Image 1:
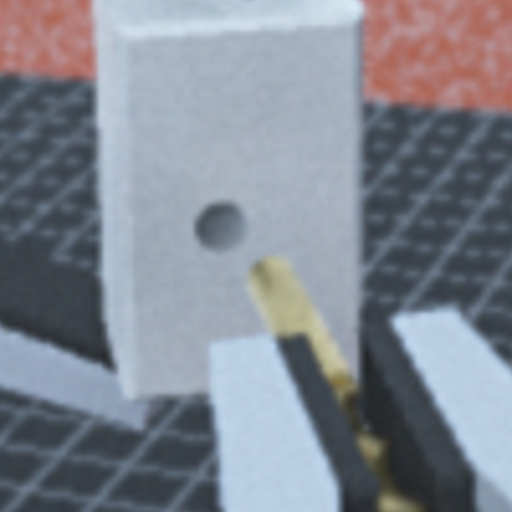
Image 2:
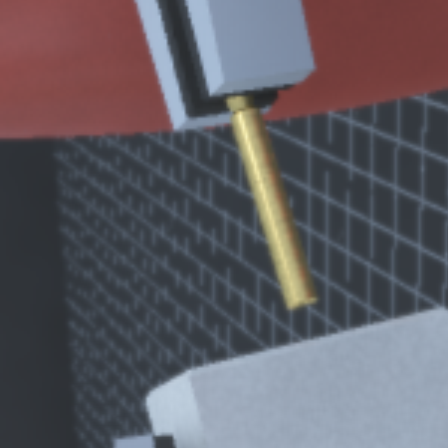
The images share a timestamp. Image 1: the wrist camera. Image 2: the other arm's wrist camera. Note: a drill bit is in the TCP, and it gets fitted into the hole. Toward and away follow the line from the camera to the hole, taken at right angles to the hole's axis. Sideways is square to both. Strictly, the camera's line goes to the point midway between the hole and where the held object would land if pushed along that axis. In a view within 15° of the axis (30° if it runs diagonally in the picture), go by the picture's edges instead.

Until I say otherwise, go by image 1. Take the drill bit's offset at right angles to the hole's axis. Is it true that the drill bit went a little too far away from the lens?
Yes

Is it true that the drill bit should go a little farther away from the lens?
No

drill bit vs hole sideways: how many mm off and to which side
1.7 mm, right

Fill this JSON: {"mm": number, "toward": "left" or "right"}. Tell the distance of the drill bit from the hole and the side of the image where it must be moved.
{"mm": 1.7, "toward": "left"}

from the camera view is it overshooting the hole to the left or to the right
to the right

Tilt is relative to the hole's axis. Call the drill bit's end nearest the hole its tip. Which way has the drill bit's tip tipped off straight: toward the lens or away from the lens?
Away from the lens, by 2°.
